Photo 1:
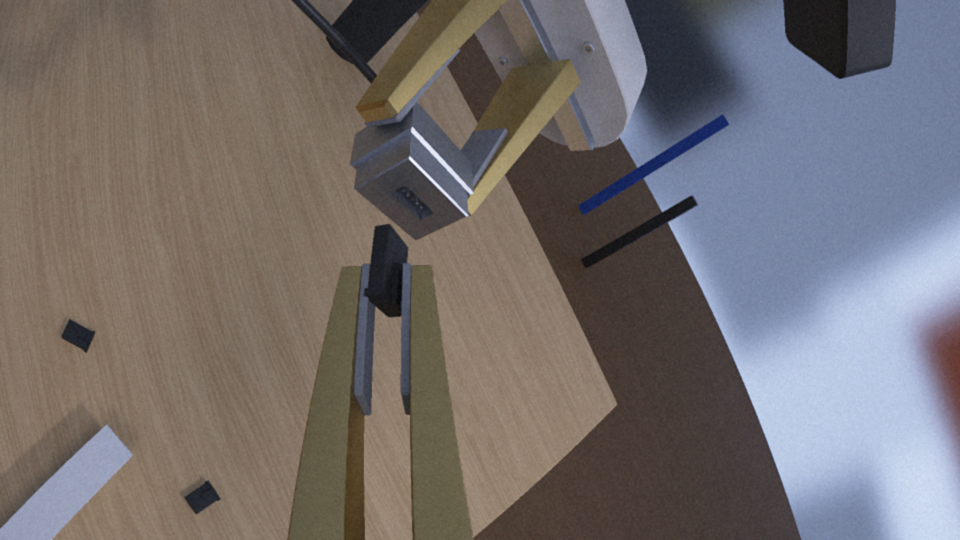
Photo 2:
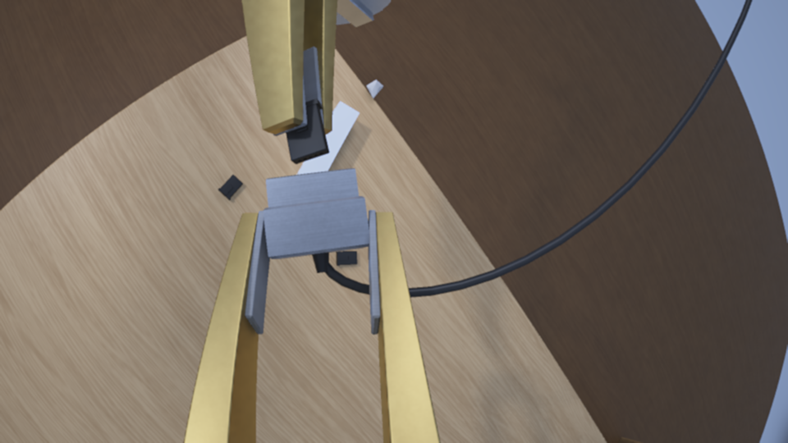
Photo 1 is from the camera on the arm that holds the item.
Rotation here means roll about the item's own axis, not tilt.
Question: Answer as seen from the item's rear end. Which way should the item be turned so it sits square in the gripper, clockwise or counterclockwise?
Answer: Clockwise
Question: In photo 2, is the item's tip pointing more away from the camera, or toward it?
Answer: Toward
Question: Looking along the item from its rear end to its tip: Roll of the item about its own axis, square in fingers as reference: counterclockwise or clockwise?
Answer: Counterclockwise
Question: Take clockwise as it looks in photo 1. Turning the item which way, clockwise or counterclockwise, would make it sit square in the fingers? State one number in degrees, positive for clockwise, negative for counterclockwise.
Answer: 19
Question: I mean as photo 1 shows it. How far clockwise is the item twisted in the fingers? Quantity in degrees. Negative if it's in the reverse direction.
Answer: -19
